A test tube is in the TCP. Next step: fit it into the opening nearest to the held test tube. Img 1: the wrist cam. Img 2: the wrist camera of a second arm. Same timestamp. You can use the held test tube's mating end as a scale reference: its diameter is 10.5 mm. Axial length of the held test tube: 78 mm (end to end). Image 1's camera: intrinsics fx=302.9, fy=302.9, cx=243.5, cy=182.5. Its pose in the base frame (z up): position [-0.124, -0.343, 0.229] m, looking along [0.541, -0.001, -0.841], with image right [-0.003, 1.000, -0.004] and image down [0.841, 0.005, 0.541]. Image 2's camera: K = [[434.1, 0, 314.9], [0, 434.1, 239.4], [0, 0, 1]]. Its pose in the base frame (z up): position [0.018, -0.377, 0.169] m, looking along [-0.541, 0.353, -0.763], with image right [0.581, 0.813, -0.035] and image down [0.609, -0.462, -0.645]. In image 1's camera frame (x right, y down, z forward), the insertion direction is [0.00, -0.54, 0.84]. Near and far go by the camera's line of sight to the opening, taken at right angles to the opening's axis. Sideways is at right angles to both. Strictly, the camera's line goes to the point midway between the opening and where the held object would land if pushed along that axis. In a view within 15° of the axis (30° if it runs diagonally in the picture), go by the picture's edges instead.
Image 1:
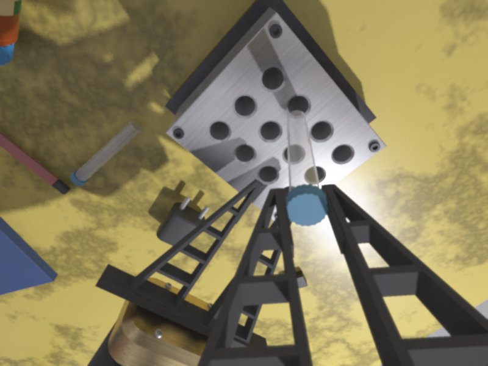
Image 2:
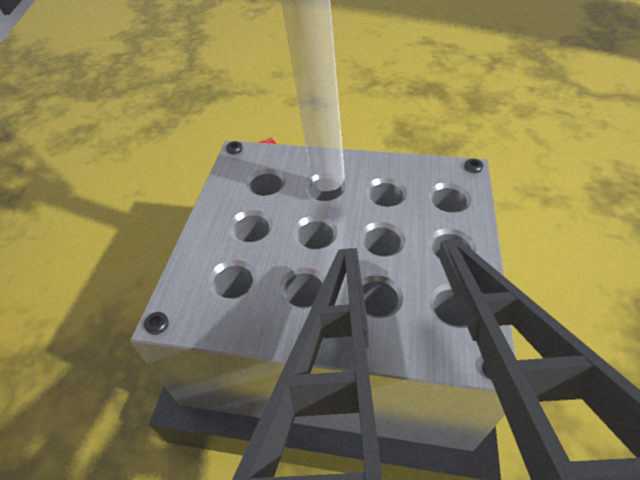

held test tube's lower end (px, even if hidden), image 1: x=296, y=119
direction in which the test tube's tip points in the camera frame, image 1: [0.10, -0.54, 0.83]
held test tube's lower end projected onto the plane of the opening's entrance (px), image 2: x=328, y=196
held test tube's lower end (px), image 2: x=328, y=179
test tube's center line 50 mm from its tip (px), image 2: x=308, y=25
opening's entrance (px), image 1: x=298, y=106
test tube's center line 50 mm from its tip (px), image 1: x=301, y=165
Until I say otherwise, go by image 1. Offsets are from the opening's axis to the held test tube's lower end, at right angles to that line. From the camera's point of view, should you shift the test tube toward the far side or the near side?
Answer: The near side
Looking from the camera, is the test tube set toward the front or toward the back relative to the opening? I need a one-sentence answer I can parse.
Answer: It is set toward the back.
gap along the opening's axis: 7 mm
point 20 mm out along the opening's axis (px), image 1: x=304, y=120
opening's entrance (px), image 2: x=324, y=186
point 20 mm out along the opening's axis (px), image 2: x=323, y=138
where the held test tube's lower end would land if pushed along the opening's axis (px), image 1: x=294, y=114
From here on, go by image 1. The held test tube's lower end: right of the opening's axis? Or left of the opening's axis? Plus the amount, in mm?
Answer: left, 4 mm
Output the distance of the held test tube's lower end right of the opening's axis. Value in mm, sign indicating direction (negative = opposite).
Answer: -4
